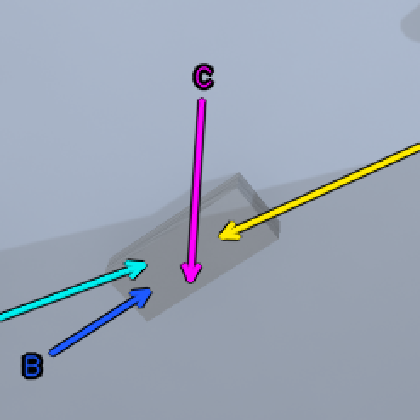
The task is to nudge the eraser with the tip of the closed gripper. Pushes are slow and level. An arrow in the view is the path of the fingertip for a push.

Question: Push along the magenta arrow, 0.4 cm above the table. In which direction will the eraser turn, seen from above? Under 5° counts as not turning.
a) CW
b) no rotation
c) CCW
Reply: a
